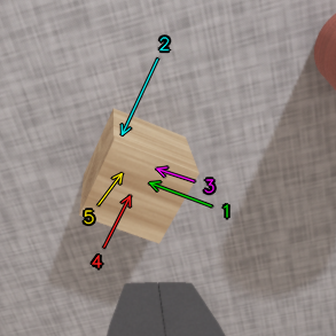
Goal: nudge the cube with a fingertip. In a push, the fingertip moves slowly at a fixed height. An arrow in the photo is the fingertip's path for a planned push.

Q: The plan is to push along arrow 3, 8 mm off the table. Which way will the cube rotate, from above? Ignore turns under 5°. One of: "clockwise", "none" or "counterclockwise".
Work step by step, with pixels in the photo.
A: The push goes from [194, 181] to [157, 168].
In the photo, it goes mostly left.
The center of mass is at [135, 173]. Projected to the push's height, it's at [134, 161].
The push's line passes through the center of mass.
Pushing left, through the center of mass, slides it with almost no turn.
Answer: none
